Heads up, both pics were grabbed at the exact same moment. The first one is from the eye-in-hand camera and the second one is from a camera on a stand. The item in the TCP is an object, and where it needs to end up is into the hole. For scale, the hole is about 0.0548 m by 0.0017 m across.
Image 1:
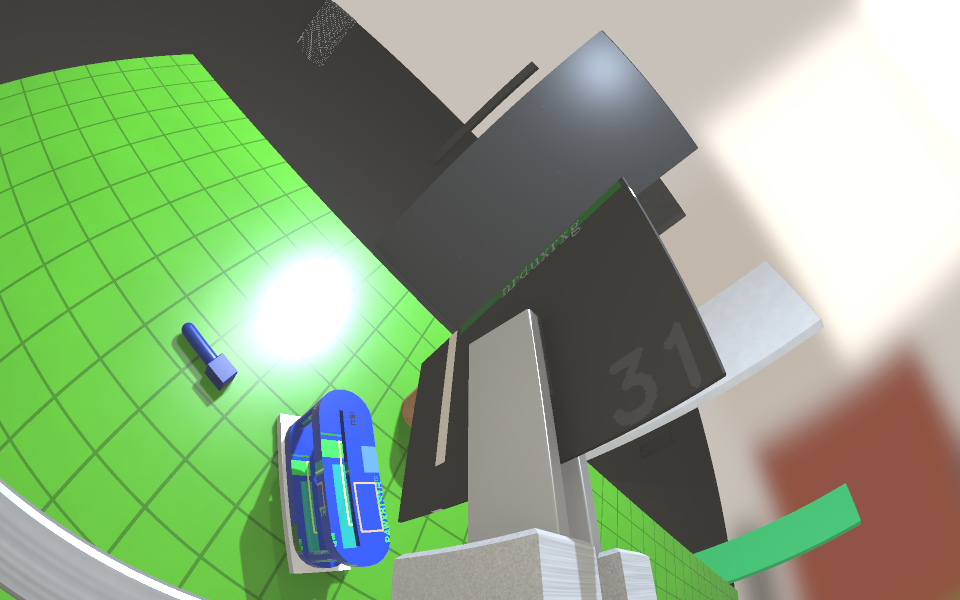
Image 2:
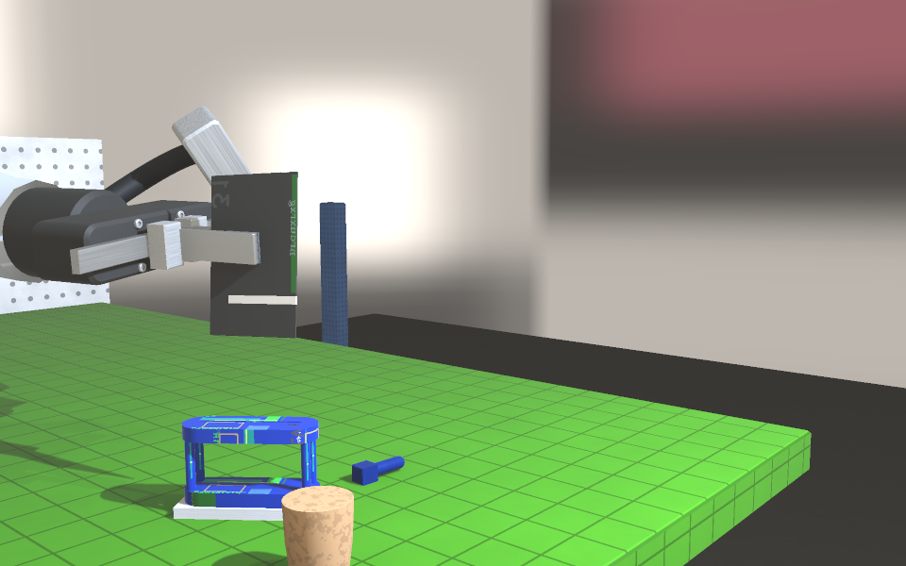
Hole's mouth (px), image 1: (347, 475)
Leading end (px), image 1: (411, 435)
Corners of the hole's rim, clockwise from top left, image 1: (339, 411), (342, 412), (360, 544), (356, 544)
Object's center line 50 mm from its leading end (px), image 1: (525, 354)
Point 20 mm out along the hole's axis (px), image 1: (373, 463)
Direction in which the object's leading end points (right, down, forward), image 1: [-0.61, 0.58, 0.55]
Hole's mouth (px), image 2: (250, 421)
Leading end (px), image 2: (252, 336)
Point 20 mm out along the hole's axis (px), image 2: (248, 384)
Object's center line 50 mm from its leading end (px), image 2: (253, 241)
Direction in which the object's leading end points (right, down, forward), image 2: [-0.01, 1.00, -0.01]
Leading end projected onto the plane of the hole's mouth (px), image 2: (254, 420)
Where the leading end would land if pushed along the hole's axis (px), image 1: (342, 470)

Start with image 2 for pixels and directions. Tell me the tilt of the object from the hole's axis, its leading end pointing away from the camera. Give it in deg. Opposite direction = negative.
-7

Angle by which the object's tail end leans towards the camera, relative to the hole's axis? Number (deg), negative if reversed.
-7

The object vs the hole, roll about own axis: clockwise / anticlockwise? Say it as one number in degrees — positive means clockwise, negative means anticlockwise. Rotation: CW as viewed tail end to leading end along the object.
19

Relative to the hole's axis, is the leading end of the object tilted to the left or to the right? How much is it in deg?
Left, 2 deg

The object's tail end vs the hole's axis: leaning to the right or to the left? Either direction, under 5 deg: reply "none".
none

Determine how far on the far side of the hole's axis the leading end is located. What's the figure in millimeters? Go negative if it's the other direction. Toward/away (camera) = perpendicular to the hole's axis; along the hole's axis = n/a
1

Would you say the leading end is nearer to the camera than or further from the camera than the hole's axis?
Further

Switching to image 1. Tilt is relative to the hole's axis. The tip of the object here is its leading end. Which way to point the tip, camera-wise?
Toward the camera.

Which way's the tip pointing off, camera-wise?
Away from the camera.
